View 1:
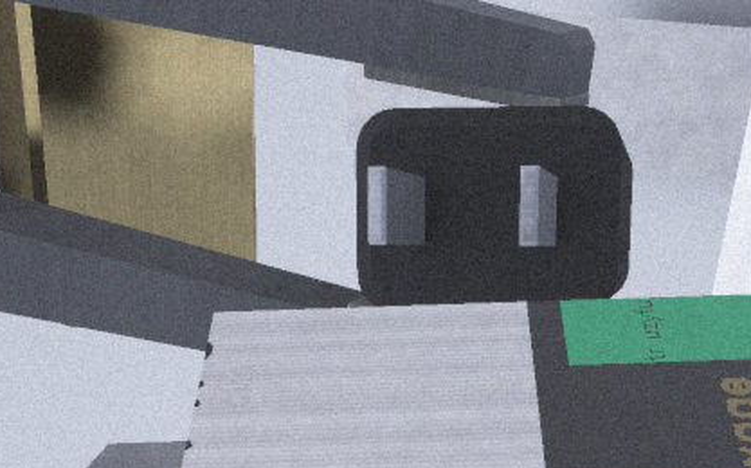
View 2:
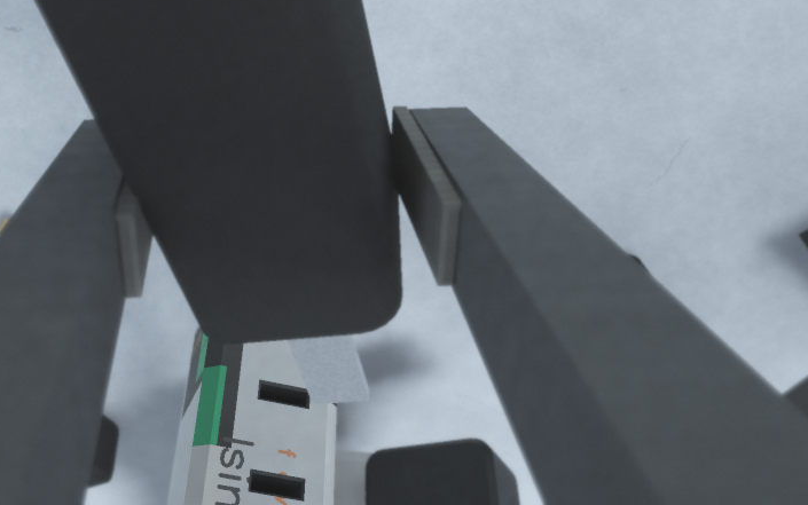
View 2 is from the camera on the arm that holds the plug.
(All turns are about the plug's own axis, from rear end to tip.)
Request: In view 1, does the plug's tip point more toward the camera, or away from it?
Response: Toward

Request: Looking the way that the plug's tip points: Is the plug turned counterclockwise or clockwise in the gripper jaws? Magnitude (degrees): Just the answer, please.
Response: 8° clockwise

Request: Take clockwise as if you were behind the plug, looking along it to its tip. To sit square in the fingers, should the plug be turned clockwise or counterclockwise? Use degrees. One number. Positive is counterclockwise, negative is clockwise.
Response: +8
